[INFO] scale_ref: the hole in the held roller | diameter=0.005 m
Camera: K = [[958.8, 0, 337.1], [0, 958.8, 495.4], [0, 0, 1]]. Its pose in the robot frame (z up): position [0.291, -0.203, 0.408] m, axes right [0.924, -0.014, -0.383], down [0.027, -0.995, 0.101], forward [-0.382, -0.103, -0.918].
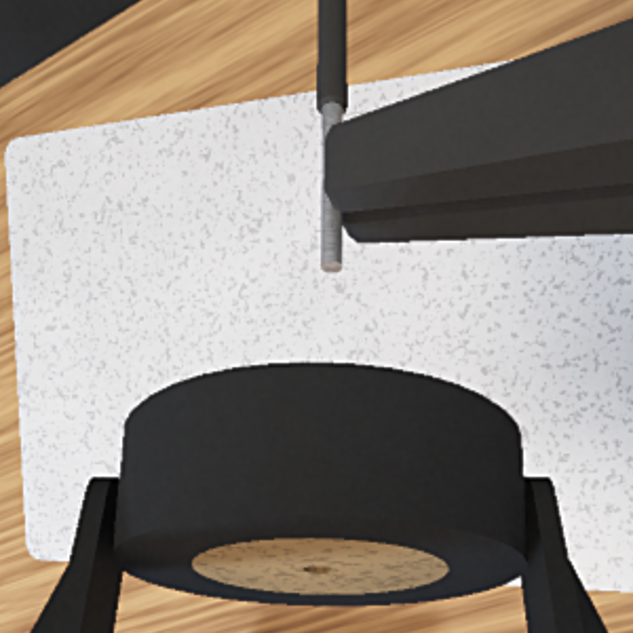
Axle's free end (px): (331, 267)
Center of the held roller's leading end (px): (323, 442)
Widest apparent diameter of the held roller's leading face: 396 px
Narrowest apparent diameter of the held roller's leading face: 138 px
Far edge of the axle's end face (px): (331, 273)
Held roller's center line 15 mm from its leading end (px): (320, 539)
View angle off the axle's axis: 58 degrees
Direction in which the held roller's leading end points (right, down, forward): [0.02, -0.96, 0.29]
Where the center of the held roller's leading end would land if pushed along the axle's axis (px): (324, 267)
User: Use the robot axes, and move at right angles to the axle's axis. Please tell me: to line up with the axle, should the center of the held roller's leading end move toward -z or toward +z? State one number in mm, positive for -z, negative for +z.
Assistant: 0
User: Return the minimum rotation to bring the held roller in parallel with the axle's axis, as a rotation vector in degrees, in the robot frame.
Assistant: [-2, 0, 2]
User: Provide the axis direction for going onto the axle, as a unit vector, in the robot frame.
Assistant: [-0.15, 0.91, -0.39]
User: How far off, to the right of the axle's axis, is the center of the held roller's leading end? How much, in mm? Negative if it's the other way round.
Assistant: -1
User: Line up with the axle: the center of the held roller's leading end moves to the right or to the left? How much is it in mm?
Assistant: Right, 1 mm
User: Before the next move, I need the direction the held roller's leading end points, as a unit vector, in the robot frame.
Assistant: [-0.12, 0.92, -0.37]
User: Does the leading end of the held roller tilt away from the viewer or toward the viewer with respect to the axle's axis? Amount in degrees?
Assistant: Toward, 2 degrees
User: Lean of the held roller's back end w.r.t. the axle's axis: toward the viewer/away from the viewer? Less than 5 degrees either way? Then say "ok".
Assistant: ok
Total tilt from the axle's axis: 2 degrees
